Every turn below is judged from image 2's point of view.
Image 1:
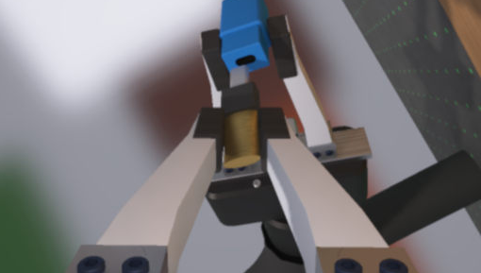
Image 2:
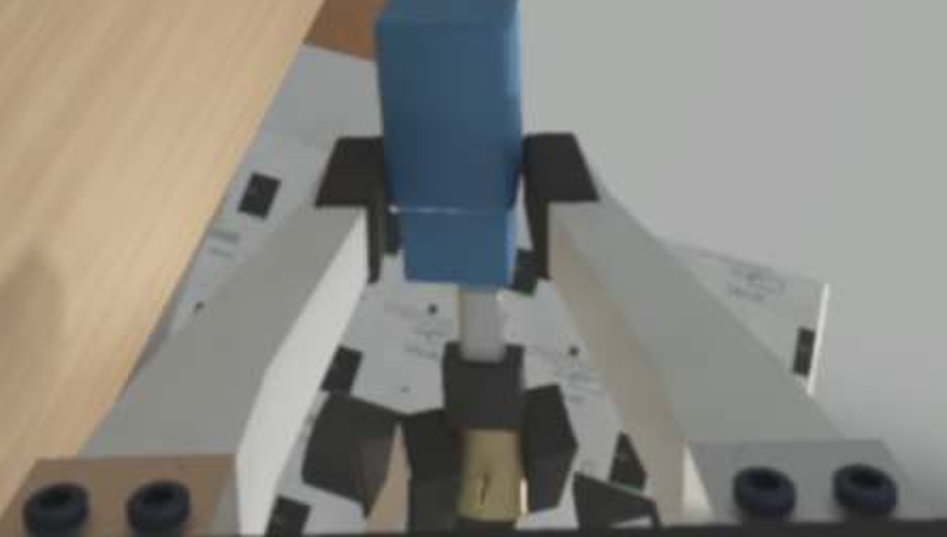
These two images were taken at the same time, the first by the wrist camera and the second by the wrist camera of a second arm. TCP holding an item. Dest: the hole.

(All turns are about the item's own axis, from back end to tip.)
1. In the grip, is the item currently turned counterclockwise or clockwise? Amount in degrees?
Clockwise, 21.0°
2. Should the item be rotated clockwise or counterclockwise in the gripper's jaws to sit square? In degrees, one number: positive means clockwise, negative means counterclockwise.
-21.0
